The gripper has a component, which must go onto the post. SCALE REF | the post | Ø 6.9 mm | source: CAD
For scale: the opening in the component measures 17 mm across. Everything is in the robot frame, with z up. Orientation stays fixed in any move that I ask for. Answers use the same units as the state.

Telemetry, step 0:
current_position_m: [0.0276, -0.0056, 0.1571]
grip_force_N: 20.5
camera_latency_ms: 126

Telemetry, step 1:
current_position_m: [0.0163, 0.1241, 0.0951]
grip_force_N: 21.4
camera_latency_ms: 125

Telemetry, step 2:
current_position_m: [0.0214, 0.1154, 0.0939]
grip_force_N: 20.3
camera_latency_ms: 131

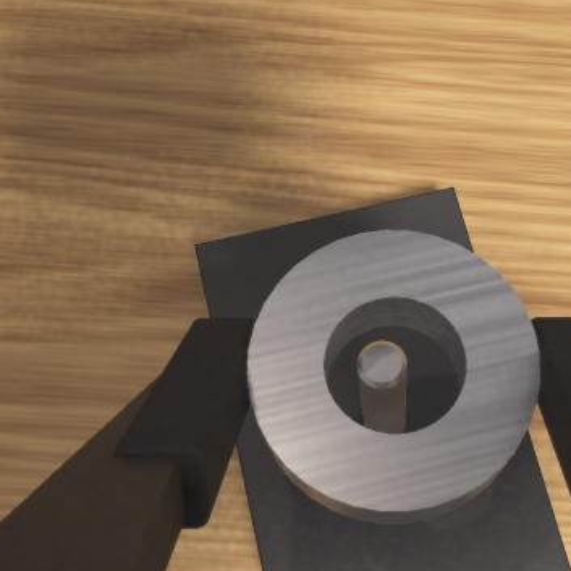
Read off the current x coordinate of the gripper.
0.0214 m

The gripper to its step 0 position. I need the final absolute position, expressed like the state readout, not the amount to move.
[0.0276, -0.0056, 0.1571]
